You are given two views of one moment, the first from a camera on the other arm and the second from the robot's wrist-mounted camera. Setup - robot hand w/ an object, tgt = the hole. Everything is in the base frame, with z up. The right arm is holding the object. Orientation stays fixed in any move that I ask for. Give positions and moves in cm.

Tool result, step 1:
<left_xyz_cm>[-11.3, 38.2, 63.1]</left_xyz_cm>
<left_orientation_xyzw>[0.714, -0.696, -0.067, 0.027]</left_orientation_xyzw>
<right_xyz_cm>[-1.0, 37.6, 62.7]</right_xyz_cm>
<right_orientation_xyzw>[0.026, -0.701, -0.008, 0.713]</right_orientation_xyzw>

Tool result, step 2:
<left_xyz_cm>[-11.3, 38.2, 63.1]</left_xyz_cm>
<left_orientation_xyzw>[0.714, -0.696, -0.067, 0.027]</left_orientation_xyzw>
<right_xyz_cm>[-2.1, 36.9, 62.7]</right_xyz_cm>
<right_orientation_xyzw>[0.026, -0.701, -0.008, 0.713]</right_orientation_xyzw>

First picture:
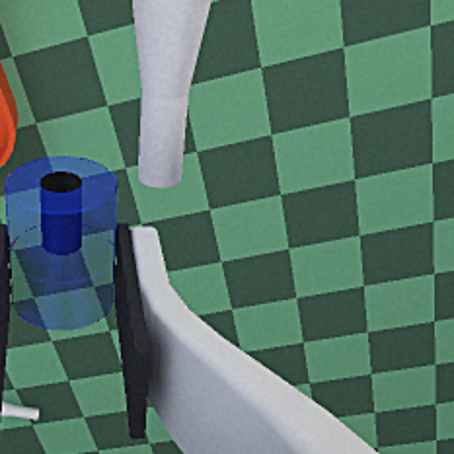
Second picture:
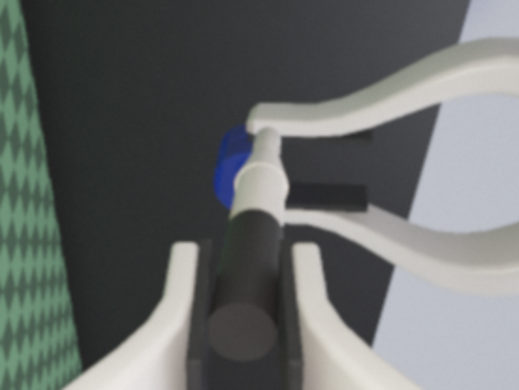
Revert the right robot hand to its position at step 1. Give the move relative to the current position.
[1.1, 0.7, 0.0]
